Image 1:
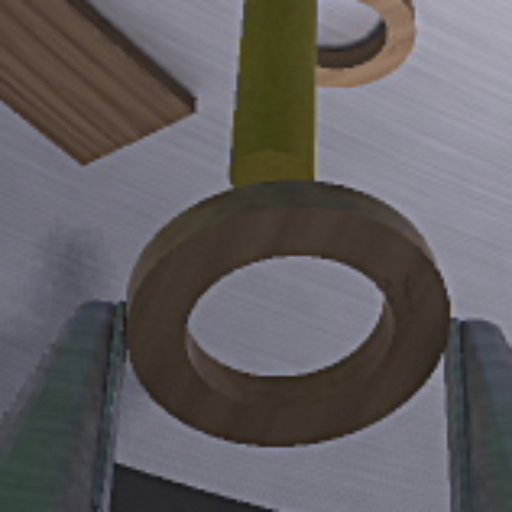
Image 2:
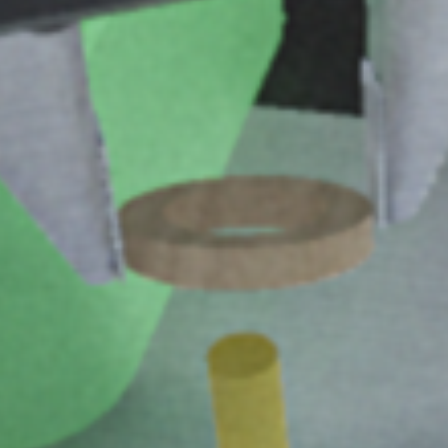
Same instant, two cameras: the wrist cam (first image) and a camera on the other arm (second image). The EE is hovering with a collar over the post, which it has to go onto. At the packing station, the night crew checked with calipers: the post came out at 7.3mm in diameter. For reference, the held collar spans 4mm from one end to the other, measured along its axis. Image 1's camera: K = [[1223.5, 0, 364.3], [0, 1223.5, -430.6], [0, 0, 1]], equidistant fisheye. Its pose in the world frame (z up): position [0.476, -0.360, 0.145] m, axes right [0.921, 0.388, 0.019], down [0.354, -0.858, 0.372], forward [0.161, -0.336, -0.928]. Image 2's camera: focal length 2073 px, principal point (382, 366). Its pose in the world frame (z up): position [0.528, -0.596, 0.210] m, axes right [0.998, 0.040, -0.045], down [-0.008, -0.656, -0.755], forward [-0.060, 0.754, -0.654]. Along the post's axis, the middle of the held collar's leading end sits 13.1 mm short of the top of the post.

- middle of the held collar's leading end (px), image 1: (284, 304)
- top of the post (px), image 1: (271, 178)
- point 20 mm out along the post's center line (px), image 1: (262, 374)
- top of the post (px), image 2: (242, 354)
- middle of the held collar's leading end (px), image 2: (246, 251)
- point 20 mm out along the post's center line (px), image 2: (223, 193)
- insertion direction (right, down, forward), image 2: [0.05, 0.76, 0.65]
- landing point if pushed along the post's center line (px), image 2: (257, 354)
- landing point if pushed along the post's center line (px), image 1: (288, 182)

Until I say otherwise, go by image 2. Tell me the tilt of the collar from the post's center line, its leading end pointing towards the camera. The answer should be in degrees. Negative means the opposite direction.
20

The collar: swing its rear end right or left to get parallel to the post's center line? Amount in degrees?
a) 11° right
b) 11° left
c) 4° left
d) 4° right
c

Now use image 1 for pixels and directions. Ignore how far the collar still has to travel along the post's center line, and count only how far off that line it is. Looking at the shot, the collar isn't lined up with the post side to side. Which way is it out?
Right

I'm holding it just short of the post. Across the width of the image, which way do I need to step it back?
To the left.
